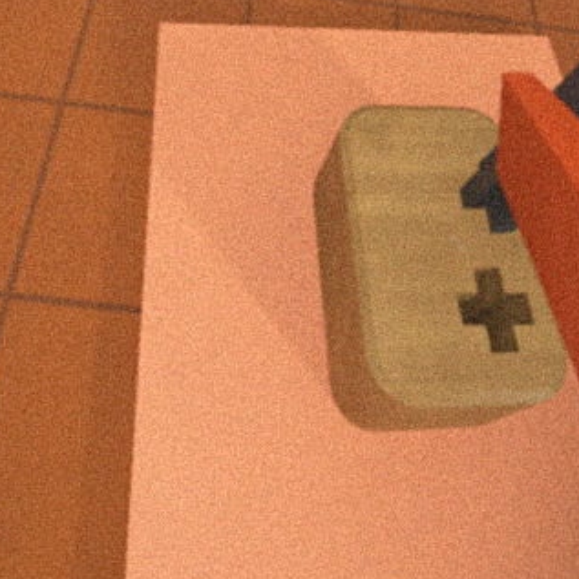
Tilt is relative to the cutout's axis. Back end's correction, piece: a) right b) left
a

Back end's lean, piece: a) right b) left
b

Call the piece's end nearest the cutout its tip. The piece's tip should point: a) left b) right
a

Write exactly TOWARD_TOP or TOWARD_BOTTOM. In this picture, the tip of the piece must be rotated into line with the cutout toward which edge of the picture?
TOWARD_BOTTOM

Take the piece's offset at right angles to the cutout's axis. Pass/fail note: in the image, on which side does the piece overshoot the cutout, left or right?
Left

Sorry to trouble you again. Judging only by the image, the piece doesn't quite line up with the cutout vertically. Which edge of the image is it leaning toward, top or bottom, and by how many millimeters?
Top, 17.5 mm
